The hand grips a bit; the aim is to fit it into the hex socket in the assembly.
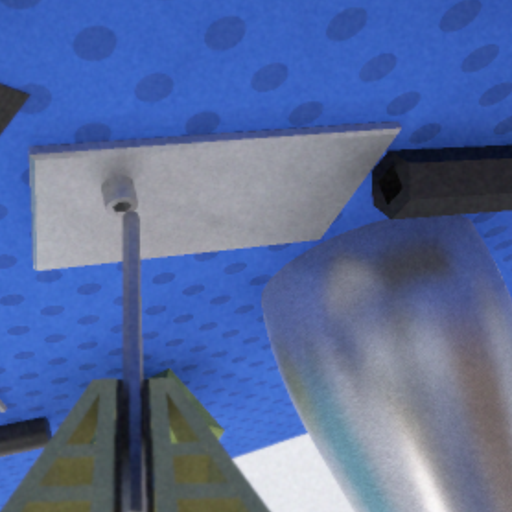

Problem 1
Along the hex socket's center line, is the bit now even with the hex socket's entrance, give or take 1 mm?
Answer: yes
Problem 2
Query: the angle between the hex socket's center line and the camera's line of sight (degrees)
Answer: 57°
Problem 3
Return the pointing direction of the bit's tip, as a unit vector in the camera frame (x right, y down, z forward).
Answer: [-0.03, -0.79, 0.62]
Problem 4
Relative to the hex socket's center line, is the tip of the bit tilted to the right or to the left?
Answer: right
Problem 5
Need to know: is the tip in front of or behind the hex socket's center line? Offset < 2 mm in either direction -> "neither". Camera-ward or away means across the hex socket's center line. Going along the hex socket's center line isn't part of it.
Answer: behind
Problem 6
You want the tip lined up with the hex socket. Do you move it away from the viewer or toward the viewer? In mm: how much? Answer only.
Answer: toward, 3 mm
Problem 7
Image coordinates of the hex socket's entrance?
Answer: (122, 207)
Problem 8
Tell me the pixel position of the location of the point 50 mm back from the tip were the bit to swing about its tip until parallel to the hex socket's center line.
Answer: (185, 453)
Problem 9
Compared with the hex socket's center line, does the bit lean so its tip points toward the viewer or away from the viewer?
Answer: away
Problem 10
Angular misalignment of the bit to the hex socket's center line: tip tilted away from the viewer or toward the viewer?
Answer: away
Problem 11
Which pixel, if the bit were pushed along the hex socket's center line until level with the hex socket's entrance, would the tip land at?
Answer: (130, 212)
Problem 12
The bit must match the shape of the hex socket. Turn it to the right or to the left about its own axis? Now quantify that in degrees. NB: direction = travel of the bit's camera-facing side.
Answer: Unclear from this view: probably between 21° left and 24° right. A closer look or another angle would help.
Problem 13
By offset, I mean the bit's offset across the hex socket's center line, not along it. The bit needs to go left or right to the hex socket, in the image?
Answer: Left
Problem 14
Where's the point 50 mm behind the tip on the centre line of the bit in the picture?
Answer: (133, 431)
